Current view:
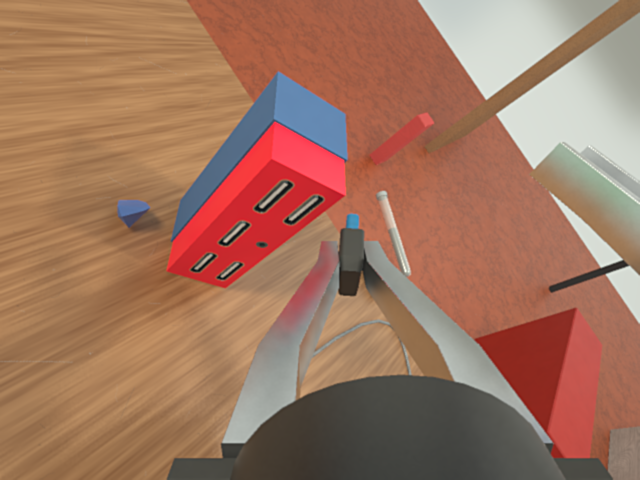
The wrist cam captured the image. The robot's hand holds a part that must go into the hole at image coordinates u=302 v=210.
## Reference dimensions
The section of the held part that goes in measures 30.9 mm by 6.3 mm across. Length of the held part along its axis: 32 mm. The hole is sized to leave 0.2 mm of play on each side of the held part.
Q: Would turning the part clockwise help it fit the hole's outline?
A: Yes.

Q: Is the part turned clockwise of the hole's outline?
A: No.

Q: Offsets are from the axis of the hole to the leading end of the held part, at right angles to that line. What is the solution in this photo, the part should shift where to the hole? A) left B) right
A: A

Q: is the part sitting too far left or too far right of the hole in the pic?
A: too far right

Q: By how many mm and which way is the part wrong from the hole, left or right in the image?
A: 25.9 mm right

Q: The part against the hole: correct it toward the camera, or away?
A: toward the camera

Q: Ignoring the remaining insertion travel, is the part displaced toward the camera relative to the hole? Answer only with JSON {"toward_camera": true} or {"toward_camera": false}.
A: {"toward_camera": false}

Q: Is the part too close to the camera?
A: No.

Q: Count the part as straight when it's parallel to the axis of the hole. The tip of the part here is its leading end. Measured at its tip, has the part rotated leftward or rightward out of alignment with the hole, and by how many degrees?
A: Rightward, 4°

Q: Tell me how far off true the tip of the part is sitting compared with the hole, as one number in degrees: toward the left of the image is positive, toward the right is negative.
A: -4°
